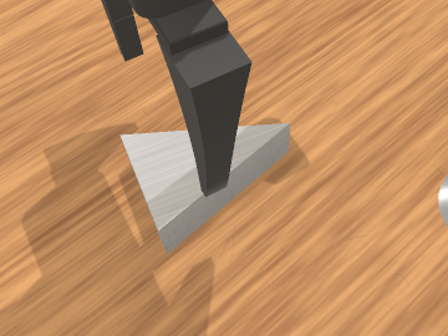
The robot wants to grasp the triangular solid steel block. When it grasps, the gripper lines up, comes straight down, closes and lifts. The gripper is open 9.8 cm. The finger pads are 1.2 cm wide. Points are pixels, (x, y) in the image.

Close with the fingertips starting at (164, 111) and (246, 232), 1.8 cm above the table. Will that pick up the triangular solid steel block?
Yes.
